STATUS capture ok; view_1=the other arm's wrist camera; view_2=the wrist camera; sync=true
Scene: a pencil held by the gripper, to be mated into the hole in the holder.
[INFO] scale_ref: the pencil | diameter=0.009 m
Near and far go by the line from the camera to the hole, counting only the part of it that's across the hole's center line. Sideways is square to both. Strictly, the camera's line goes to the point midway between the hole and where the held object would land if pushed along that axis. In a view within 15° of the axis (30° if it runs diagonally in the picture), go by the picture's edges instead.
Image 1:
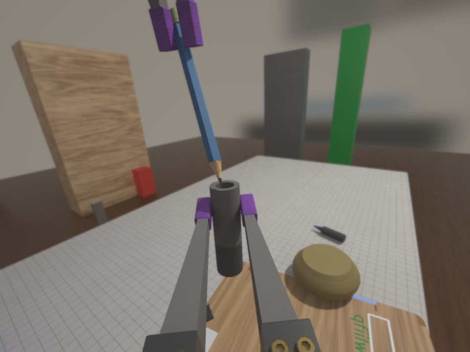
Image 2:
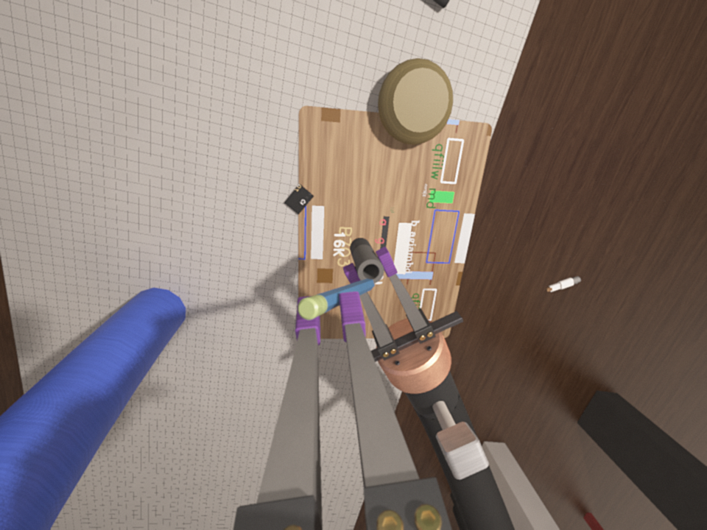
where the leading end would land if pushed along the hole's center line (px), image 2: (372, 280)
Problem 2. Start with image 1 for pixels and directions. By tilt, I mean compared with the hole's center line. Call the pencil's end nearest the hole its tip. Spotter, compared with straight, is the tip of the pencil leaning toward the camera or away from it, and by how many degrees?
Toward the camera, 25°
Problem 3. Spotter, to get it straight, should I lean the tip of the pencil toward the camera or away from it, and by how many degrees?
Away from the camera, 25°
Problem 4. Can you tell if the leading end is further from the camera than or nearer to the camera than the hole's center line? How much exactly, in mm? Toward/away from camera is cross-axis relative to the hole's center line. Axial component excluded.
7.4 mm nearer
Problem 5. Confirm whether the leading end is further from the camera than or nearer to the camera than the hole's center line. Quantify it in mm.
7.4 mm nearer
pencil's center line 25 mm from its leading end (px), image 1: (211, 147)
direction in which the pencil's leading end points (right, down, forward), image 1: [0.27, 0.96, -0.09]
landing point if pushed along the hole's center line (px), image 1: (221, 189)
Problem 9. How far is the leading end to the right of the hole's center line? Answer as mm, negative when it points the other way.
-2.2
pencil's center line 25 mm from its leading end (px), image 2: (365, 285)
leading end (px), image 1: (221, 183)
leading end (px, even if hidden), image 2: (373, 282)
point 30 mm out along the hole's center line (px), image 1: (221, 141)
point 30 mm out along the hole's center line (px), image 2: (377, 286)
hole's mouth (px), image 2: (371, 272)
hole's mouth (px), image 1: (224, 184)
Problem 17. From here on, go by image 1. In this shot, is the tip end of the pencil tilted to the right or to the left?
It's tilted to the right.
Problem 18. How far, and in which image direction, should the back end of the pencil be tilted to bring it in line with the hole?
11° to the right
